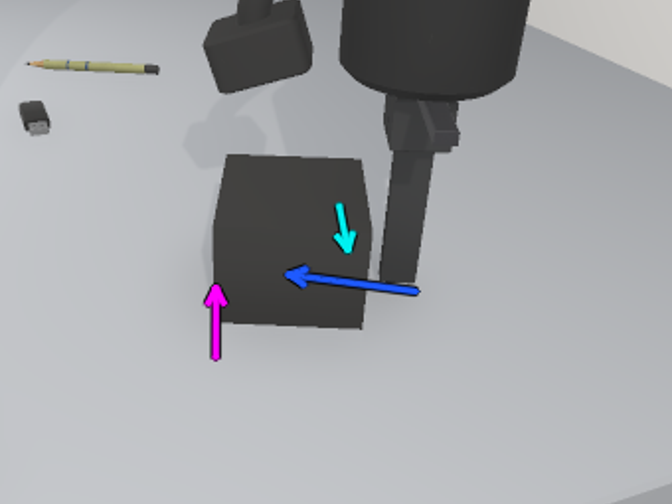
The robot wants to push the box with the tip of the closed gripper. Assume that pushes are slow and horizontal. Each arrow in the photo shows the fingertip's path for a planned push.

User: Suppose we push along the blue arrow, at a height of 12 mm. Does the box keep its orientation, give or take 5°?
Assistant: No.
